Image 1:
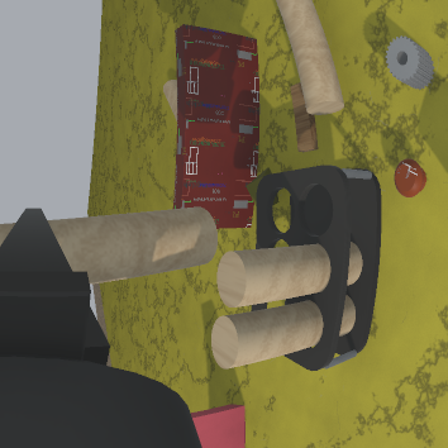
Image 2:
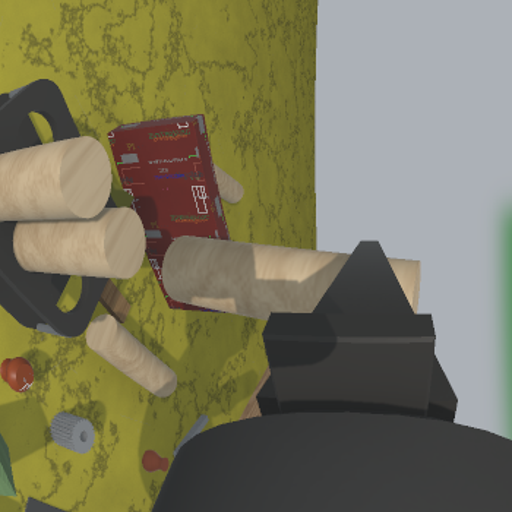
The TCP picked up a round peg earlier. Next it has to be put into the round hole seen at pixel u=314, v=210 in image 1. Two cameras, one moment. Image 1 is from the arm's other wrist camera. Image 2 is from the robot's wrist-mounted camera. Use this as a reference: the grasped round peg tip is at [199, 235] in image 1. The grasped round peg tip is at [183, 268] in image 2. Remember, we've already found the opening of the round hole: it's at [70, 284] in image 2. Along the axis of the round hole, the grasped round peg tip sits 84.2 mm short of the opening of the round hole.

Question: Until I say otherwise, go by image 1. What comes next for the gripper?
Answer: Tilt the round peg's rear end 5° up in the image and 11° farther from the camera, pivoting on its tip. Shift the round peg 12 mm up in the image and 6 mm closer to the camera. Then guide it straight in.
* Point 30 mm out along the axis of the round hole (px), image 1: [282, 210]
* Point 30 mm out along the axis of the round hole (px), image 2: [106, 288]
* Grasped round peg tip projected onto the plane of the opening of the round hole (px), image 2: [63, 262]
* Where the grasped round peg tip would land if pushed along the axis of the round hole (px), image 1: [308, 230]
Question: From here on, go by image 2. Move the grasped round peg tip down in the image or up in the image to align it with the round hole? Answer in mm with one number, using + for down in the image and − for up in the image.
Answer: 12
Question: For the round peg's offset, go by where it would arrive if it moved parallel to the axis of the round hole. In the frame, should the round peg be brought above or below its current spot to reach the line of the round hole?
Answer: Below
